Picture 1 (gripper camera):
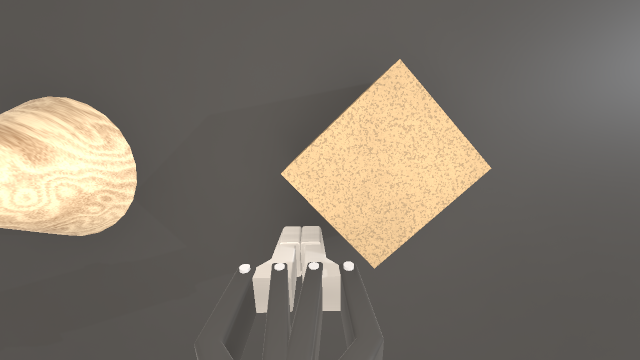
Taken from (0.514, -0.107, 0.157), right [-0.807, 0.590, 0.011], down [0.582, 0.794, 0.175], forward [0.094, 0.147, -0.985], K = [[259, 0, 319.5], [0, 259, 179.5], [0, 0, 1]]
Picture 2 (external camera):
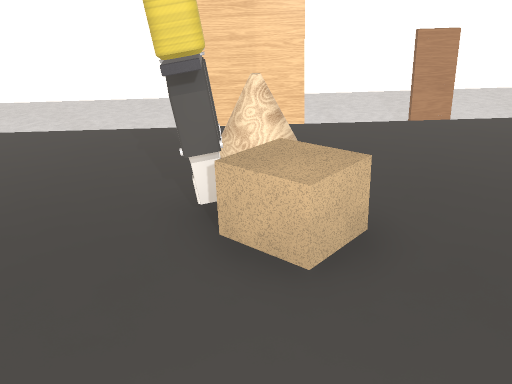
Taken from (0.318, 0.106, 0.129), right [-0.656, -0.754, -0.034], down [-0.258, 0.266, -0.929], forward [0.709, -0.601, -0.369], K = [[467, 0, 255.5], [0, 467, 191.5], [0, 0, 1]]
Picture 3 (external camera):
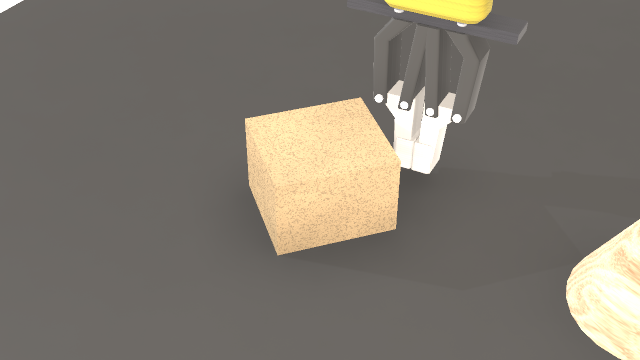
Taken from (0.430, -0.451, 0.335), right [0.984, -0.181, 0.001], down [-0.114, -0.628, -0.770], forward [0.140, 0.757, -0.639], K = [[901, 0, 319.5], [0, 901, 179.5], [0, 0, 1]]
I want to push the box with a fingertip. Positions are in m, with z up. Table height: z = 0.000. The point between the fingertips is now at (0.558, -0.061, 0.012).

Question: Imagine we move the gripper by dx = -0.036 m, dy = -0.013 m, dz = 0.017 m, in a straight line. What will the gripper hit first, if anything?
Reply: The box

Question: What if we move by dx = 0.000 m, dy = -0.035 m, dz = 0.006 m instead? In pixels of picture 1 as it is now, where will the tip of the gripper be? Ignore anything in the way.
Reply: (263, 198)

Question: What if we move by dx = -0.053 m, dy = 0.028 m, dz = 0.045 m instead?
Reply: (439, 266)

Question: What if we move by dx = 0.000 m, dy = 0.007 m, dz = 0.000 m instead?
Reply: (309, 250)
